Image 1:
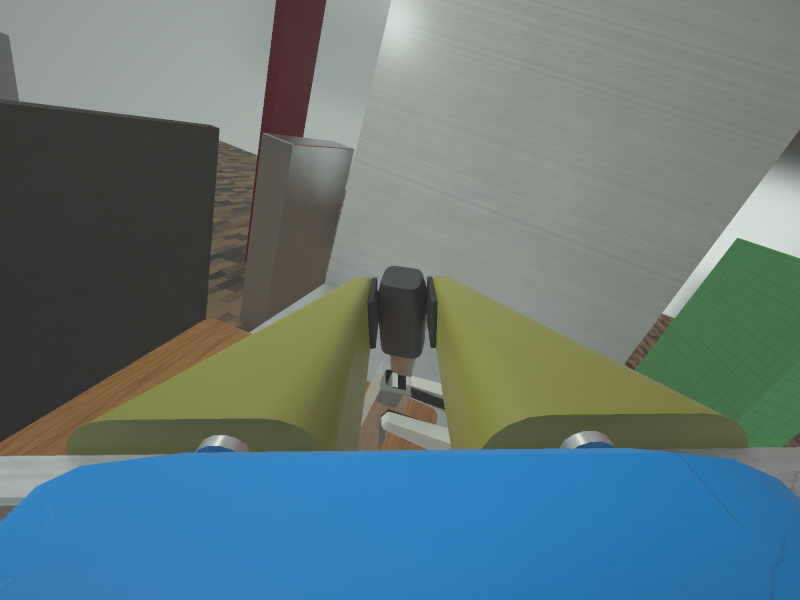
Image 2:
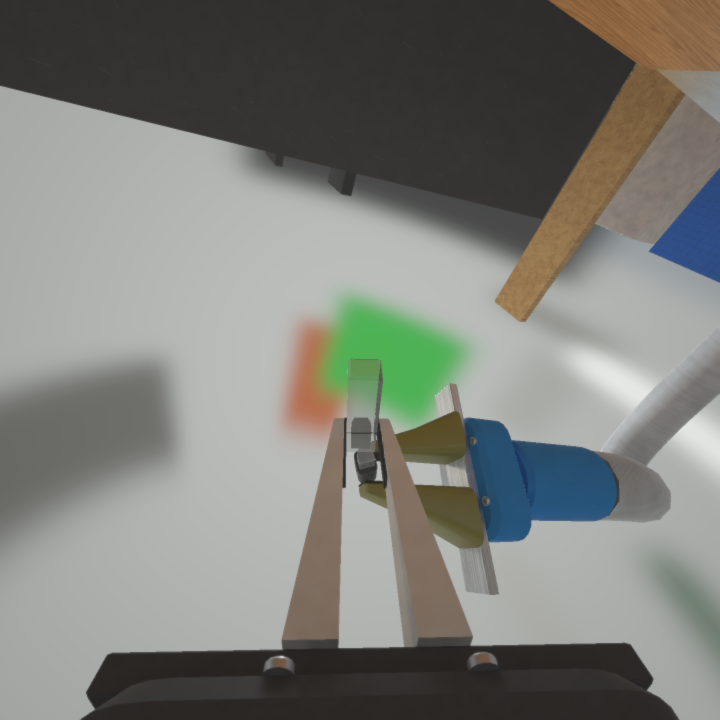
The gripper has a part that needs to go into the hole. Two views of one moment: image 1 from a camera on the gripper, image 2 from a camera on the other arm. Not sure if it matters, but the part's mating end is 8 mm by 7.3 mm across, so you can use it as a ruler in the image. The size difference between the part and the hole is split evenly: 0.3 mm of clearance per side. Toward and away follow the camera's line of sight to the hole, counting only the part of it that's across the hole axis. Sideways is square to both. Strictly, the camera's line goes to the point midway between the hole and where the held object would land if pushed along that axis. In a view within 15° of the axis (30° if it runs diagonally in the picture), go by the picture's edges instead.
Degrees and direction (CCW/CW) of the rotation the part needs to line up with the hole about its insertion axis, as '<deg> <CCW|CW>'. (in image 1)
14 CCW
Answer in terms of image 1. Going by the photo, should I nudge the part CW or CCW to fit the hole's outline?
Nudge it 14° CCW.
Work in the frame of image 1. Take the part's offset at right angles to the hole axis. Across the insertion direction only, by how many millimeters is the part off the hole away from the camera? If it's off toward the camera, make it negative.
-3.2 mm
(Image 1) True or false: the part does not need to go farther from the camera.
False
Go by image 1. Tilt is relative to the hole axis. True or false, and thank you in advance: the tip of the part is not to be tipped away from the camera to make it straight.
True
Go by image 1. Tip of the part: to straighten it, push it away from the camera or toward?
Toward
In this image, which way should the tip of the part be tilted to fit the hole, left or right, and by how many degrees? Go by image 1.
Left, 16 degrees
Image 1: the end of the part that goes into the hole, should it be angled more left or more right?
left
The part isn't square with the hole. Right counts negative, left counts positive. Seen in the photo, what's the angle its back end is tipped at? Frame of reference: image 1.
16°
